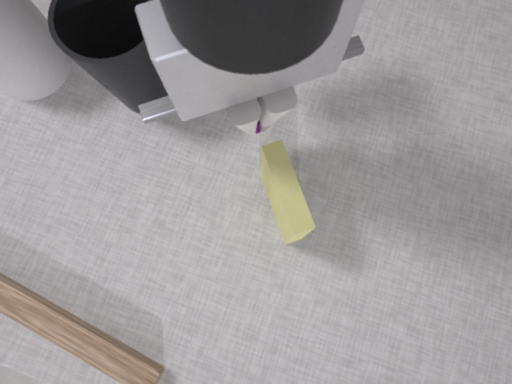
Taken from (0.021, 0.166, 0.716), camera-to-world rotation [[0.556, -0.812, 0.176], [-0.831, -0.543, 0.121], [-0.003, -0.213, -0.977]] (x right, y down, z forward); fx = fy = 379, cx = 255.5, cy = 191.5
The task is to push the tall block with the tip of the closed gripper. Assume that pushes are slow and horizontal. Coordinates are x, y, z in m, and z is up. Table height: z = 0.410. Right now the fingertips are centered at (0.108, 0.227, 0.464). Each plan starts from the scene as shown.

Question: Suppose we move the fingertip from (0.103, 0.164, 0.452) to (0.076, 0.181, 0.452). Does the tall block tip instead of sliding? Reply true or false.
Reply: true

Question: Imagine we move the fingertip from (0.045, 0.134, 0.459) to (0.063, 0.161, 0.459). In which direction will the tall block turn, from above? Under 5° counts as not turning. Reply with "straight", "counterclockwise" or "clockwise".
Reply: straight

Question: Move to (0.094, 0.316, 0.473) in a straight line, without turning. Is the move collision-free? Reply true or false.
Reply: false

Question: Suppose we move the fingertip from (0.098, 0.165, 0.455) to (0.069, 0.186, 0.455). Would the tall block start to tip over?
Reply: Yes

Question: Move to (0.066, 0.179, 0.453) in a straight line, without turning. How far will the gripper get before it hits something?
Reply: About 0.013 m

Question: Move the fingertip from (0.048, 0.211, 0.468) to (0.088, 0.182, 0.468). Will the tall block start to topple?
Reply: Yes.

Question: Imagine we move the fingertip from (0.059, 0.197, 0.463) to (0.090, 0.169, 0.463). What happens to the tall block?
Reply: It starts to tip over.
